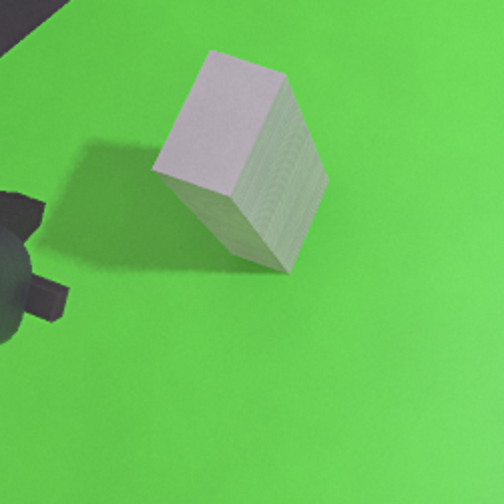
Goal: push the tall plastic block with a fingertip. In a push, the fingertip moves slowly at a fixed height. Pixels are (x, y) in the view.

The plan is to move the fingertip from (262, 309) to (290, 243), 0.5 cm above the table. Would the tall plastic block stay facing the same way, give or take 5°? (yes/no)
no
